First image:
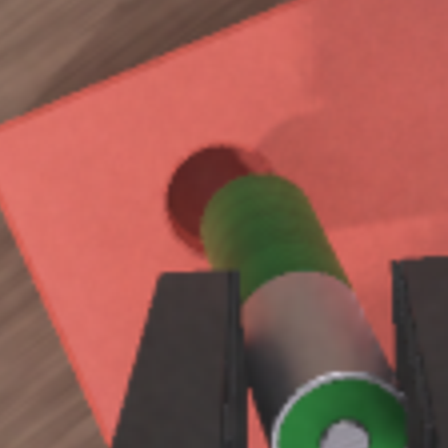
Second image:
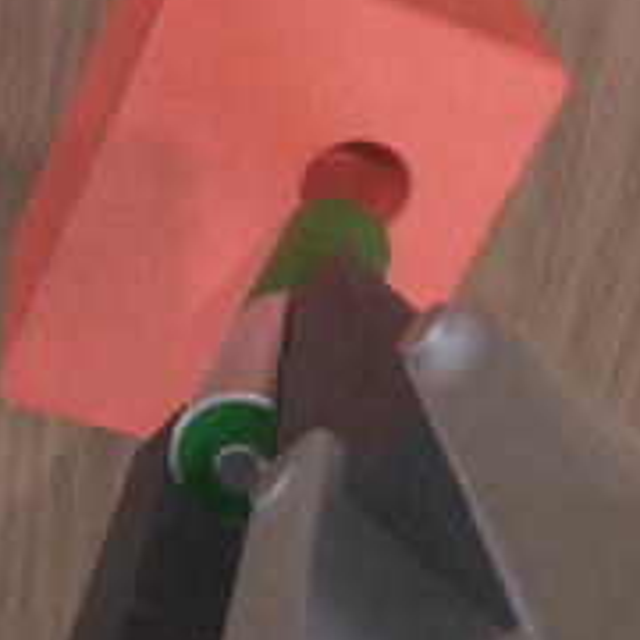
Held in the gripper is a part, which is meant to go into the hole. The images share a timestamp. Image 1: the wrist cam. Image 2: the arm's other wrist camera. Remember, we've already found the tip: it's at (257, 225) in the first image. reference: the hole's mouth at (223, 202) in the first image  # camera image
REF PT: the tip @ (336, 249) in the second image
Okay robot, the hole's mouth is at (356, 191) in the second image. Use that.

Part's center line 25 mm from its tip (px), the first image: (295, 318)
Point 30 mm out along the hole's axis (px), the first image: (232, 222)
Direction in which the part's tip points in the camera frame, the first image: [-0.20, -0.39, 0.90]
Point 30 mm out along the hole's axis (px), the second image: (392, 325)
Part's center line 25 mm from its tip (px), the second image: (296, 340)
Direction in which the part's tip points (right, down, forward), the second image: [0.14, -0.28, 0.95]
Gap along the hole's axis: 11.8 mm
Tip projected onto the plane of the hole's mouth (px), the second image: (324, 200)
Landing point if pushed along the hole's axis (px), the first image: (252, 217)
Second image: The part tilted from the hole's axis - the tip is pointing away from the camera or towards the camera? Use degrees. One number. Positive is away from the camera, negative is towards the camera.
14
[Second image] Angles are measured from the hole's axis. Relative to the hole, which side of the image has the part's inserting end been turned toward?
Right
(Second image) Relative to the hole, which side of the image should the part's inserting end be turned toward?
Left
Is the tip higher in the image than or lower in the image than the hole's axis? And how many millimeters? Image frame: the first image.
2.0 mm lower
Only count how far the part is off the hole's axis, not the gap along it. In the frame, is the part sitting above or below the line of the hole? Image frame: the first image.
Below
